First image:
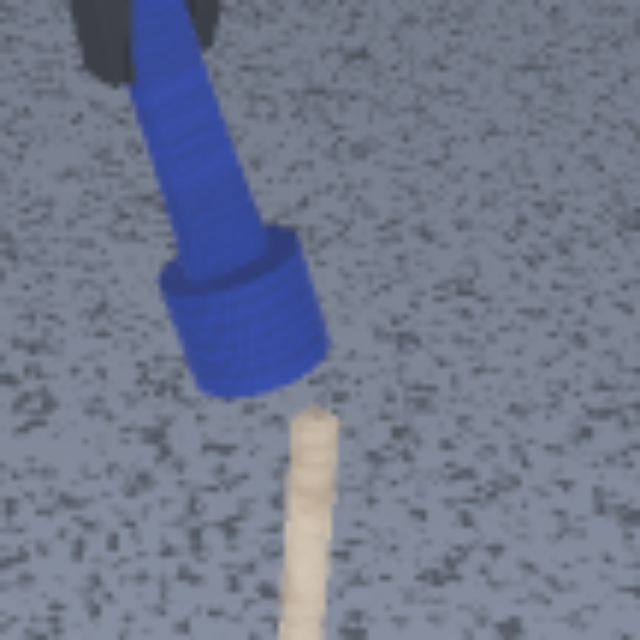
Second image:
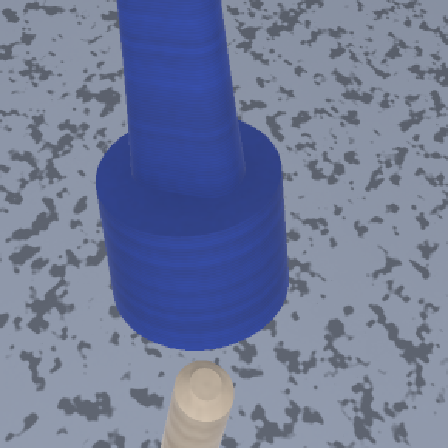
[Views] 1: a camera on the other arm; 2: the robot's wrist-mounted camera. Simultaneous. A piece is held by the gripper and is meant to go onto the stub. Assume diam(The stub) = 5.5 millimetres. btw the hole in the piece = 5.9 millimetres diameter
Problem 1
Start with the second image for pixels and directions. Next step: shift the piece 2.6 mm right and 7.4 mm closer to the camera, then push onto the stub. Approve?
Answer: Not yet. Tilt the piece's back end 15 degrees right and 13 degrees closer to the camera, pivoting on its lower end. Then make that move, and guide it straight on.
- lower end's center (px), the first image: (262, 362)
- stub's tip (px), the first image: (316, 413)
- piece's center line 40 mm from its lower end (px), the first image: (145, 15)
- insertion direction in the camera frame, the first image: [-0.07, 0.81, 0.59]
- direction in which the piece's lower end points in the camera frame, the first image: [0.27, 0.80, 0.54]
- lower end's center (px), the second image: (200, 281)
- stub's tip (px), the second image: (205, 384)
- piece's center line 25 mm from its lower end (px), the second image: (174, 54)
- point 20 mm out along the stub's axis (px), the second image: (237, 265)
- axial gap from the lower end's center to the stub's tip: 3.6 mm
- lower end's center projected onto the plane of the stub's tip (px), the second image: (196, 300)
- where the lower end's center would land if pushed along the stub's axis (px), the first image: (261, 389)

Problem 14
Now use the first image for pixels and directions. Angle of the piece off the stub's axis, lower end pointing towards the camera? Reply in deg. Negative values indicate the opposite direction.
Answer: +2

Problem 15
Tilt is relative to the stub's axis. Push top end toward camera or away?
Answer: toward
